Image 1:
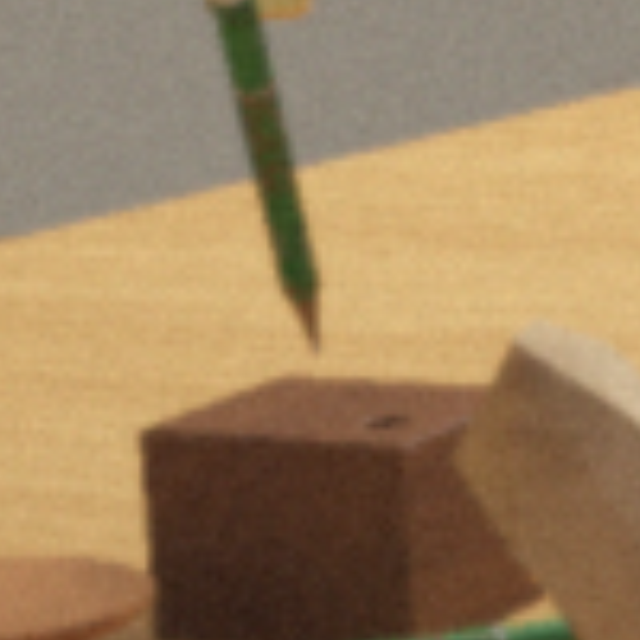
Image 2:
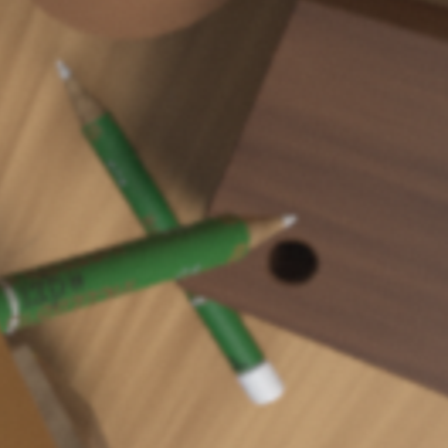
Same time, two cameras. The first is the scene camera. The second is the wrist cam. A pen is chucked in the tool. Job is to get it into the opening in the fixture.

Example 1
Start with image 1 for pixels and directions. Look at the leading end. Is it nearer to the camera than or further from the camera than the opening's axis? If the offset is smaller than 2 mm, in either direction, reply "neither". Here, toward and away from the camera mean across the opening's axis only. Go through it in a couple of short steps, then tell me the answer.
Image 1: leading end at (316,353), opening at (385,422)
Image 2: leading end at (293,217), opening at (290,262)
Let g be the gap along the axis, d the offset away from image 1's camera, and s the offset to the right in image 1
s ≈ -11.0 mm
In image 1 it looks 12.5 mm out along the axis: 0.98 g + 0.2 d = 12.5
In image 2 it looks -2.4 mm across the axis (right is positive): 0.86 d + 0.5 s = -2.4
Solving: g = 12.0 mm, d = 3.6 mm
Final answer: Further
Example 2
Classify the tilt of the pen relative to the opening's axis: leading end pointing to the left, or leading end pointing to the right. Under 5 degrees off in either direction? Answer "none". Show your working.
Leading end at (316,353)
50 mm back along its center line: (262,124)
If it were straight, that would be at (297,67)
The difference has a component of 35.9 px to the left
At about 5.91 px/mm, that's 35.9 / 5.91 = 6.1 mm
Its back end leans asin(6.1 / 50) = 7° that way, so its leading end points to the right
Final answer: Right
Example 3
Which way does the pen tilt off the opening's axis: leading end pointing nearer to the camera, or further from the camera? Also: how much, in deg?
Further, 29 degrees
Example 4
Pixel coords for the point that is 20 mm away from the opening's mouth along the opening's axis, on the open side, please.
(377,307)
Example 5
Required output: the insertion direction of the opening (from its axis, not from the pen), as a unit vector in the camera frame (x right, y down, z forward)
[0.07, 0.99, 0.07]
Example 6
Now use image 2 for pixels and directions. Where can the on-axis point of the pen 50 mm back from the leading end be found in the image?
(48,290)
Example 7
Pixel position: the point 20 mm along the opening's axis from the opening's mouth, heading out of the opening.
(271,302)
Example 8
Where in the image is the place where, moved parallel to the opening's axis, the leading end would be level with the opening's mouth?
(304,197)
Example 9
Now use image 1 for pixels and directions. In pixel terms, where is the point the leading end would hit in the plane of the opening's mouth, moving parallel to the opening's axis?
(321,421)
